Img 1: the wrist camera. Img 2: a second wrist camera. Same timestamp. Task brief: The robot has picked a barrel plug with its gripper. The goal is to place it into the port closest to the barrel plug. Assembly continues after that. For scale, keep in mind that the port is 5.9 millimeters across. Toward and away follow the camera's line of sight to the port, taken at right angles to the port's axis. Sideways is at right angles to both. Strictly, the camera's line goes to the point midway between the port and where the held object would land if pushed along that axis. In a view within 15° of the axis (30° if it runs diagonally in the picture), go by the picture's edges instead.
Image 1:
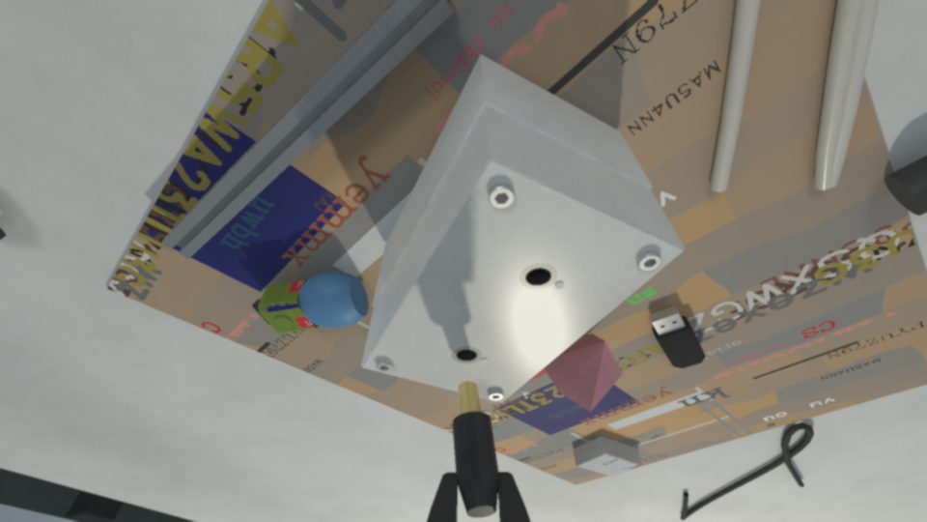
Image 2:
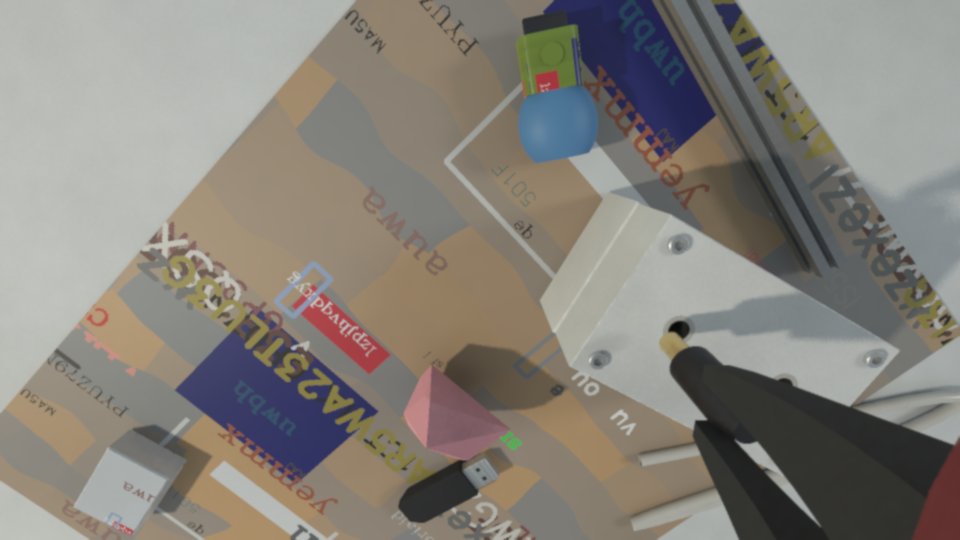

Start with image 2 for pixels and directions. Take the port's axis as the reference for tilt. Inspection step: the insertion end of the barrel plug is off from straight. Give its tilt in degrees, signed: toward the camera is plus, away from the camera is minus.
7°
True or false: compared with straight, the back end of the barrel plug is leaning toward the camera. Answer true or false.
false
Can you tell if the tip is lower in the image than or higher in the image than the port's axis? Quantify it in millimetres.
lower, 4 mm
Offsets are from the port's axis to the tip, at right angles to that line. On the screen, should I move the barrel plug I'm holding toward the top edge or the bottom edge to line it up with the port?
top
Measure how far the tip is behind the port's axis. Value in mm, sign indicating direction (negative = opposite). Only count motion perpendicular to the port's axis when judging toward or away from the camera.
-4
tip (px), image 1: (467, 384)
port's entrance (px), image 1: (466, 355)
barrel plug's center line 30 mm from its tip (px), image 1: (480, 502)
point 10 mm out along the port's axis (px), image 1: (466, 388)
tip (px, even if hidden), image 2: (667, 340)
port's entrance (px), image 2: (678, 330)
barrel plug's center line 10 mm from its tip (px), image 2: (688, 362)
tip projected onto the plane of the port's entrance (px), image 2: (658, 330)
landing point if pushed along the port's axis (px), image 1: (467, 365)
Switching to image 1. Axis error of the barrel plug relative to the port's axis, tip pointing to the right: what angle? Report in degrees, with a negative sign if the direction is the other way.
-5
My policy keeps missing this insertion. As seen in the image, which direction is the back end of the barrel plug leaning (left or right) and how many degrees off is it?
Right, 5 degrees
